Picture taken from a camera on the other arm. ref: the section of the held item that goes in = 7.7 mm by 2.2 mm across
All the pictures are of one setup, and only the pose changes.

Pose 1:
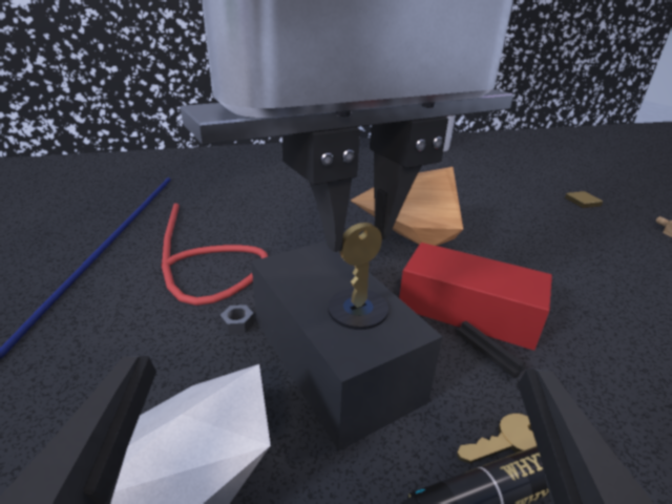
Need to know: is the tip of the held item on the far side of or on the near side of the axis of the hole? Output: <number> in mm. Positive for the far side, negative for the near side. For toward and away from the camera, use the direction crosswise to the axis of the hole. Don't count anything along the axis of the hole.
-0.1
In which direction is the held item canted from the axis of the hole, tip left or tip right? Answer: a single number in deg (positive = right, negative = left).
1
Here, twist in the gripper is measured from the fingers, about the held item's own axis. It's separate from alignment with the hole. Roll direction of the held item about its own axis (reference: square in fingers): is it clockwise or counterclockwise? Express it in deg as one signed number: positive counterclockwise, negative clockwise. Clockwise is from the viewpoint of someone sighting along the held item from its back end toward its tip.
-3
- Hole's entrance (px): (358, 306)
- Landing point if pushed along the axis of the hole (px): (358, 306)
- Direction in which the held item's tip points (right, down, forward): [0.00, 0.84, 0.54]
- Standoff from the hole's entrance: 0.5 mm

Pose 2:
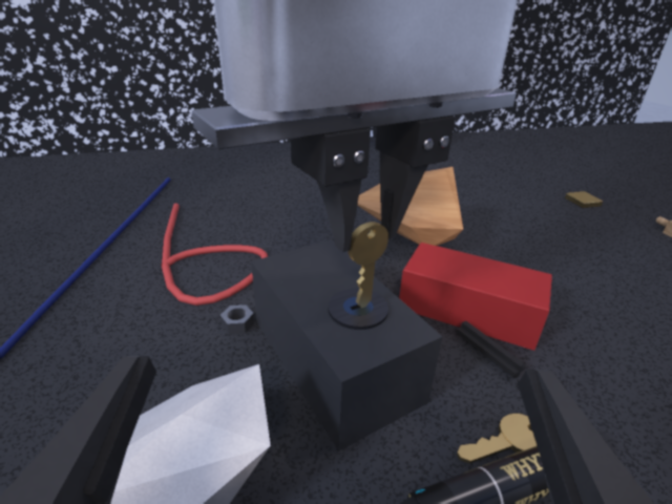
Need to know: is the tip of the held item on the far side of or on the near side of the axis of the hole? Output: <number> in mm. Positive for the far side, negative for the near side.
0.2
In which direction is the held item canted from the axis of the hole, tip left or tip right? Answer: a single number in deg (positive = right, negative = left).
-1
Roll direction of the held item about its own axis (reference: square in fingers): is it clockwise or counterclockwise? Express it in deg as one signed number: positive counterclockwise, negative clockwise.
0
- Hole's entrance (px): (358, 306)
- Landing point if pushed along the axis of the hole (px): (362, 306)
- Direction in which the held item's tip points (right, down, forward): [-0.04, 0.86, 0.51]
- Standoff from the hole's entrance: 0.2 mm
